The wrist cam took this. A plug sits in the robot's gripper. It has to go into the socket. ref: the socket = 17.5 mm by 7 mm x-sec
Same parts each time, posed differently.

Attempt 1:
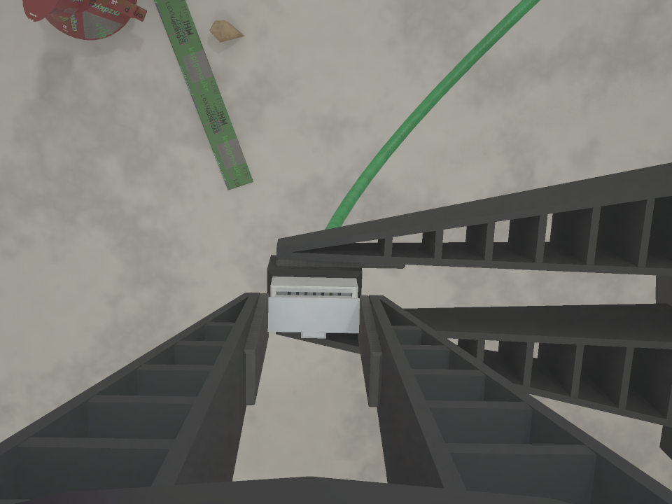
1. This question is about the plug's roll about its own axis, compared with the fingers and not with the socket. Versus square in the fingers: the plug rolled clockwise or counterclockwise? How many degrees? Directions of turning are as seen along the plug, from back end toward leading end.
0 degrees
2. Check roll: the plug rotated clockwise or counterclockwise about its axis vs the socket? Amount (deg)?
0 degrees
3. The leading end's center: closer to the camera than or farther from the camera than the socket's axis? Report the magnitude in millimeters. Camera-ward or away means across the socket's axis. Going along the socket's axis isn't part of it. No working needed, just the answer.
farther, 0.1 mm
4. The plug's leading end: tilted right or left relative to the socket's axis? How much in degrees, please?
left, 1 degree
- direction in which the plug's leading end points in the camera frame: [-0.04, 0.02, 1.00]

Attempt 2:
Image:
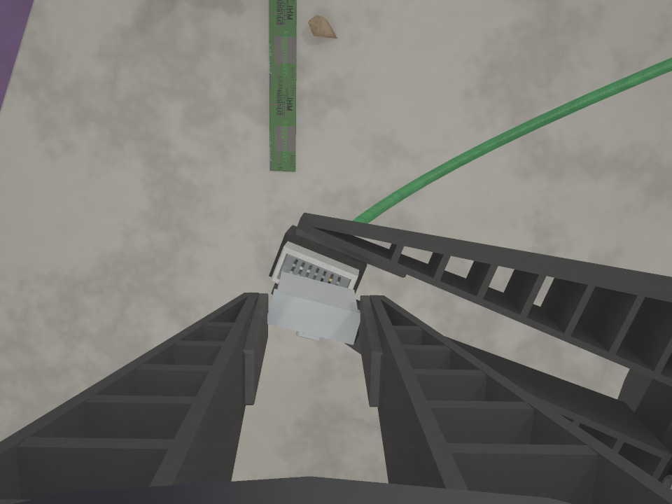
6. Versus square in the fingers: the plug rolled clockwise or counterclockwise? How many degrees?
clockwise, 13 degrees
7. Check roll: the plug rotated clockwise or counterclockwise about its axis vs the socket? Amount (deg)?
counterclockwise, 6 degrees
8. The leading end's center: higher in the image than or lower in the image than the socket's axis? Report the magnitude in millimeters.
higher, 0.3 mm
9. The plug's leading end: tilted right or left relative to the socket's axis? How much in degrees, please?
left, 5 degrees
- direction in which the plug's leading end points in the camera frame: [-0.02, -0.23, 0.97]

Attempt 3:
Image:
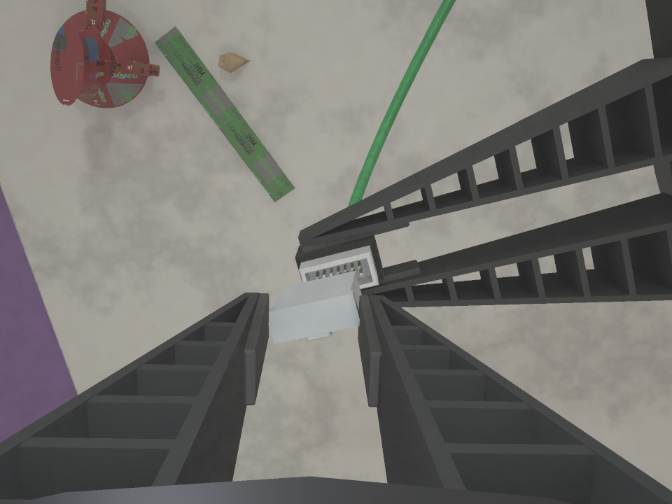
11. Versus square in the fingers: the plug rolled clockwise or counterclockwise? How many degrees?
counterclockwise, 17 degrees
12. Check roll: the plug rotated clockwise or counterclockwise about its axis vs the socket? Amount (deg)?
0 degrees
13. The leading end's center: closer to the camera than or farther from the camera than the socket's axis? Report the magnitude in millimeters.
closer, 5.2 mm
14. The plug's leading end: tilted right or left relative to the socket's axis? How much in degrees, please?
right, 4 degrees
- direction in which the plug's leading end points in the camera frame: [0.10, -0.26, 0.96]

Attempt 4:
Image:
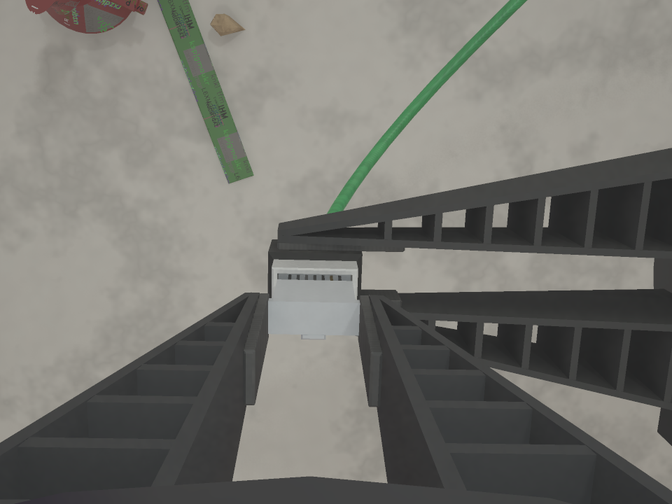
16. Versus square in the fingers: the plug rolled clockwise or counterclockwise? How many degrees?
0 degrees
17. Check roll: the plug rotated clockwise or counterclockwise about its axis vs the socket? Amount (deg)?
0 degrees
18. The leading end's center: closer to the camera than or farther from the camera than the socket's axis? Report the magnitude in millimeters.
0.0 mm
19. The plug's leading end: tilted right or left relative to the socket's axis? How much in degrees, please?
0 degrees
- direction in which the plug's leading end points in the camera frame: [-0.02, -0.23, 0.97]

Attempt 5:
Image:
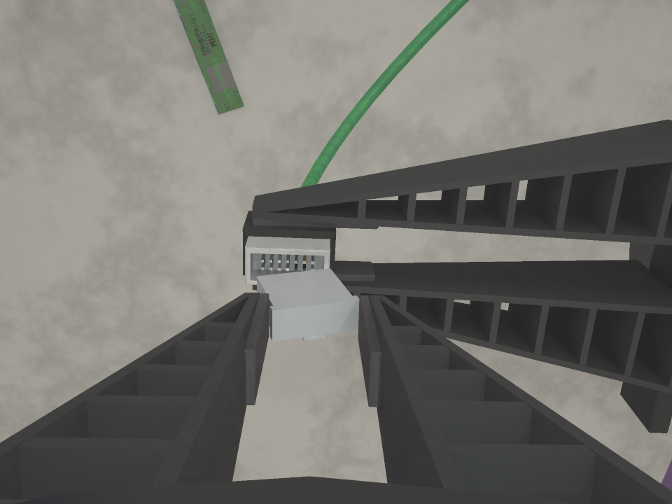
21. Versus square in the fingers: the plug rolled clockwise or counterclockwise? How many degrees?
0 degrees
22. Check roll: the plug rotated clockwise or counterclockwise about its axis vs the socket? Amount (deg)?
counterclockwise, 1 degree
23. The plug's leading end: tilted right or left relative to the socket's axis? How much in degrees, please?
left, 18 degrees
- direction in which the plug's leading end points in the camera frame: [-0.33, -0.37, 0.87]

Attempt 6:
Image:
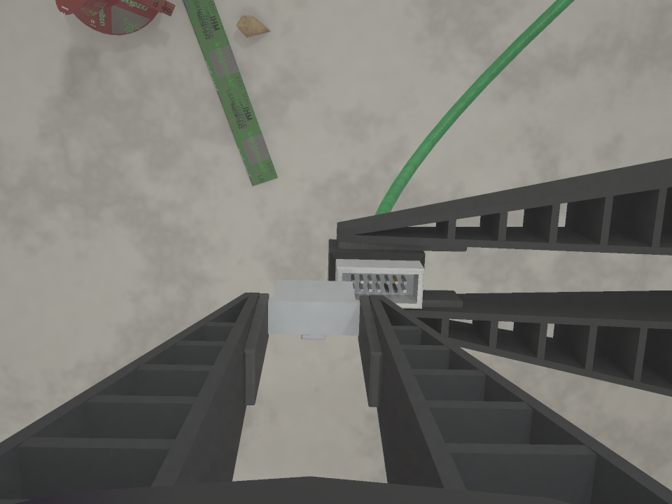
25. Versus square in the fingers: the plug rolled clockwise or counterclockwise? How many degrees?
0 degrees
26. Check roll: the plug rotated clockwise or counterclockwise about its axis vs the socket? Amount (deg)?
0 degrees
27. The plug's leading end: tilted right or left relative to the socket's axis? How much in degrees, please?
0 degrees
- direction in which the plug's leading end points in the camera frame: [-0.02, -0.23, 0.97]

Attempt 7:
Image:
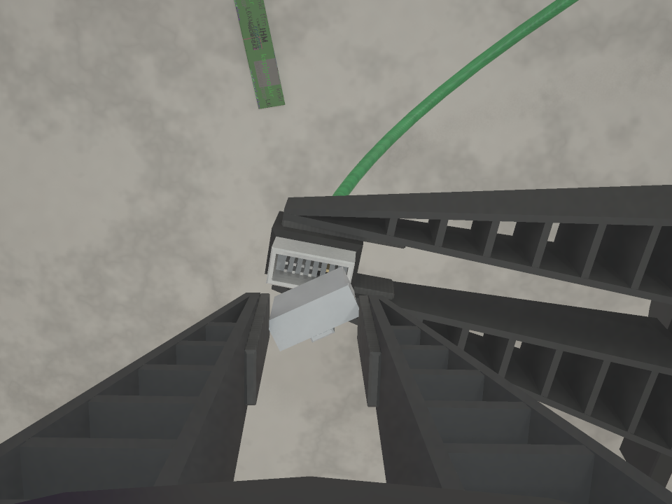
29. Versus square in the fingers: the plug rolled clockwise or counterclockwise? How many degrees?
counterclockwise, 26 degrees
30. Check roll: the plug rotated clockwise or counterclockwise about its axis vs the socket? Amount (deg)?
counterclockwise, 35 degrees
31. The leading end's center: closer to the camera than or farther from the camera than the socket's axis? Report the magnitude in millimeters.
farther, 0.8 mm
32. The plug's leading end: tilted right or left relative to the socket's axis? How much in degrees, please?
left, 3 degrees
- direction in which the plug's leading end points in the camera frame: [-0.02, -0.23, 0.97]

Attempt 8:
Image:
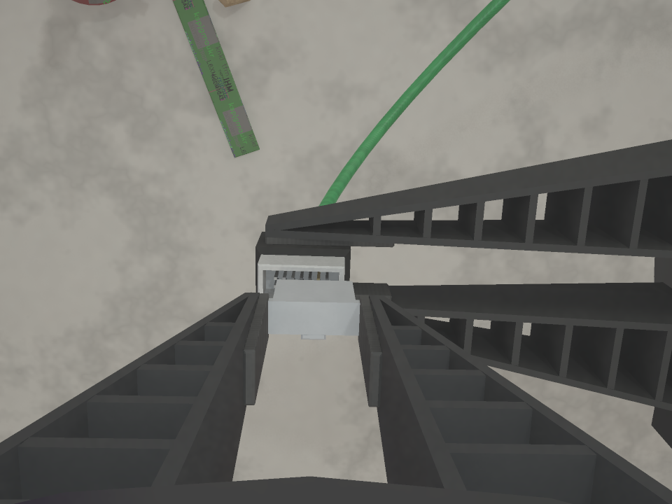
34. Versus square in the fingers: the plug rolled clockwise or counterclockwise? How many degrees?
0 degrees
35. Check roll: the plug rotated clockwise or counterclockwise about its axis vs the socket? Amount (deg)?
0 degrees
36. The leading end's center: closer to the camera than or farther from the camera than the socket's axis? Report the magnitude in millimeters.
farther, 0.4 mm
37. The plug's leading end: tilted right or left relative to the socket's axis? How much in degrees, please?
left, 1 degree
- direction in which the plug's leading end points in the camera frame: [-0.02, -0.23, 0.97]
